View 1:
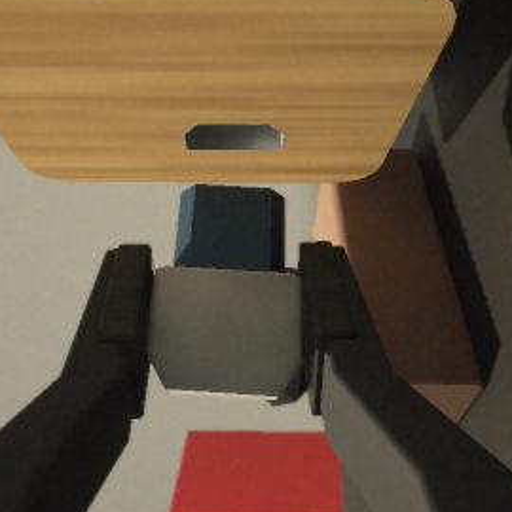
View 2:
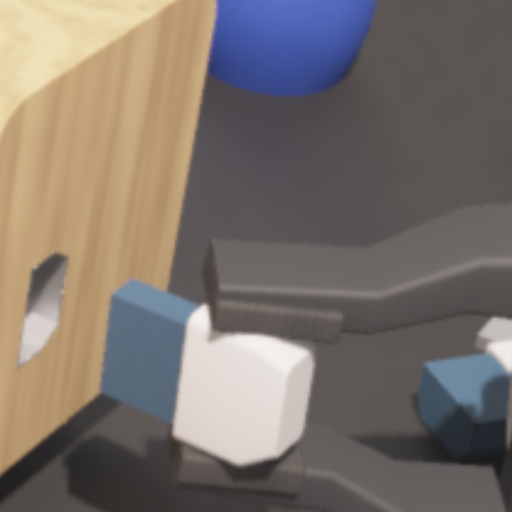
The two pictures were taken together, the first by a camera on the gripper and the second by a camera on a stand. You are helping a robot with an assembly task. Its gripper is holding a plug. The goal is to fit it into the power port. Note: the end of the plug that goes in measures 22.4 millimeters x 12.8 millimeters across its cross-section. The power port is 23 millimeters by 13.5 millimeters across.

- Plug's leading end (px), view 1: (233, 196)
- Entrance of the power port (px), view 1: (233, 137)
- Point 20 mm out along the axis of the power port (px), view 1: (233, 220)
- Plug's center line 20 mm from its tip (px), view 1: (227, 292)
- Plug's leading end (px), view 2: (121, 329)
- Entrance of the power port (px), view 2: (43, 304)
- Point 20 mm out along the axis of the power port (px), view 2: (130, 346)
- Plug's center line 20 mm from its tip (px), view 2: (211, 367)
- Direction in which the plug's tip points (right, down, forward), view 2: [-0.80, -0.33, 0.51]
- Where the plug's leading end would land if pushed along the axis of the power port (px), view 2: (53, 297)
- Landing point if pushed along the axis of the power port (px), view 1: (233, 130)
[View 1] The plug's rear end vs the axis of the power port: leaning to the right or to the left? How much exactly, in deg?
3° left
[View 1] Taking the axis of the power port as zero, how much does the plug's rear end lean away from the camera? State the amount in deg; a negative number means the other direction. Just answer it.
0
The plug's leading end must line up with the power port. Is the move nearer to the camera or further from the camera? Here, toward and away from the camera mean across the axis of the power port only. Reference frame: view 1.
Further
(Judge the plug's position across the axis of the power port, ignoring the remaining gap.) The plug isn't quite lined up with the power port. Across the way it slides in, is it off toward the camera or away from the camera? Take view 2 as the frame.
away
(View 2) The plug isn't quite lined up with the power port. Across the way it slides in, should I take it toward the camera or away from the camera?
toward
